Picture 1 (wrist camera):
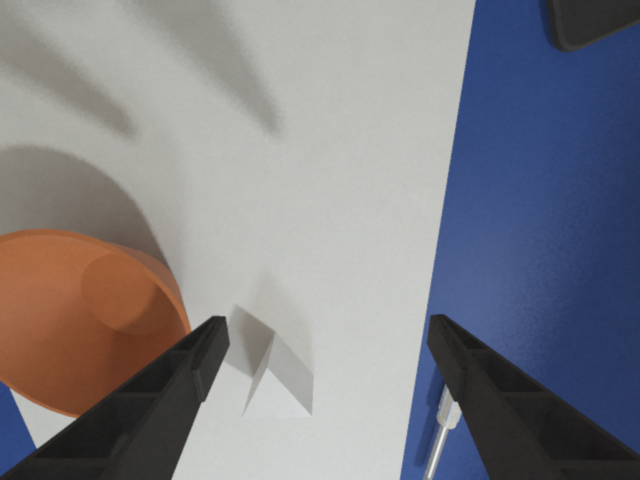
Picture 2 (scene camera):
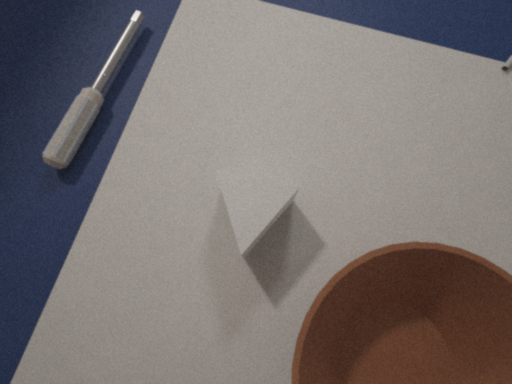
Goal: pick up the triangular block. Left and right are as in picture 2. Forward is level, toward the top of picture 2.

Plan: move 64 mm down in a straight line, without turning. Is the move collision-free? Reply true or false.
true
